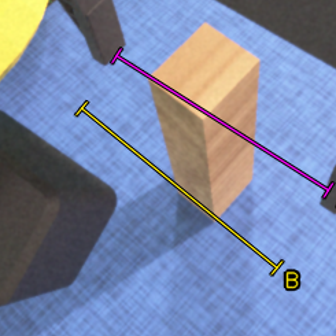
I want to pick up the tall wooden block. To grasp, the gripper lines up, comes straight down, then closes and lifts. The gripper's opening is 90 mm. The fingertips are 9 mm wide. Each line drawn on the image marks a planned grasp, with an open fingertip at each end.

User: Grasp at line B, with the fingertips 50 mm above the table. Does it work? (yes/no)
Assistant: no
